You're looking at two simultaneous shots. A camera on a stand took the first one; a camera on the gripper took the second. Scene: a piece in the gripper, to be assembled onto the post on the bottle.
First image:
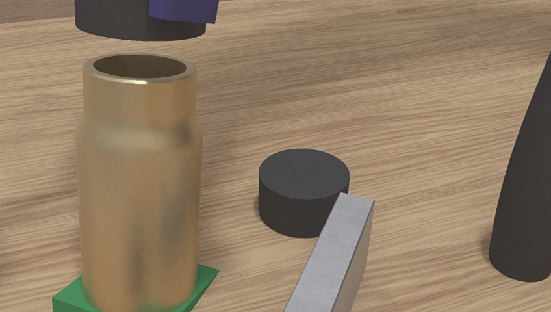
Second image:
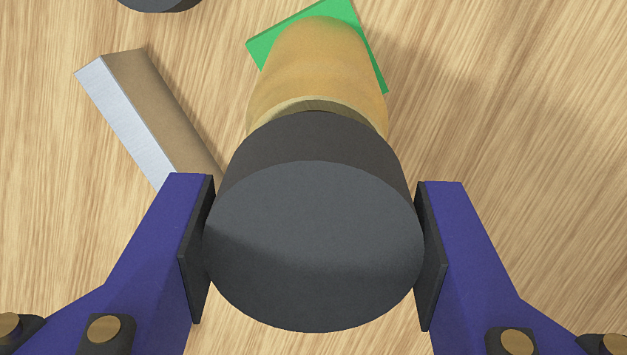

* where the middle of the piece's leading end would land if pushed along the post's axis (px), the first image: (142, 65)
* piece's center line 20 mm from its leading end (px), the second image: (313, 243)
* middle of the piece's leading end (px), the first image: (142, 27)
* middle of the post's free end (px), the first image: (140, 65)
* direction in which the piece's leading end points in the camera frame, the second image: [0.02, -0.51, 0.86]
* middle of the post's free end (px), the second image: (315, 166)
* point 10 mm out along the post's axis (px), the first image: (140, 39)
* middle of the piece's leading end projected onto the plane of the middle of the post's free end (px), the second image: (315, 168)
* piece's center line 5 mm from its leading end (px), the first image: (142, 13)
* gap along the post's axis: 14 mm
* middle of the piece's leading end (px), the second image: (314, 195)
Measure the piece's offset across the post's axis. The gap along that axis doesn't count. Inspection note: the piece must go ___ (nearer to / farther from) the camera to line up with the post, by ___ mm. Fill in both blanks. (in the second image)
Nearer to, 1 mm
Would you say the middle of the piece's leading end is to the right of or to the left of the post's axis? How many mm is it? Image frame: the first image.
right, 1 mm
